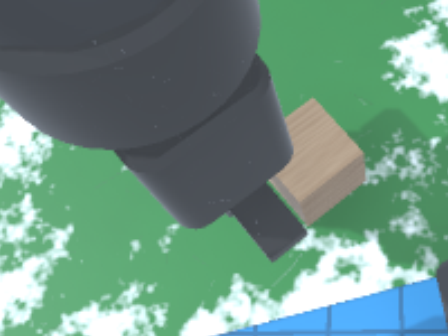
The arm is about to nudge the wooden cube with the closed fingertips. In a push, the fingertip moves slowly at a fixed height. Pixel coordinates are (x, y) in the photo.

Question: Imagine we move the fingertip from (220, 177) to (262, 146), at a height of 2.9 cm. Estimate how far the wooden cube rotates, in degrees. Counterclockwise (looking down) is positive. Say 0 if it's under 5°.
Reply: -11

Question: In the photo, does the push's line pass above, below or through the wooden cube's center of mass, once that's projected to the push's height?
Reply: Above it

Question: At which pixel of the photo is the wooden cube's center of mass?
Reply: (310, 163)
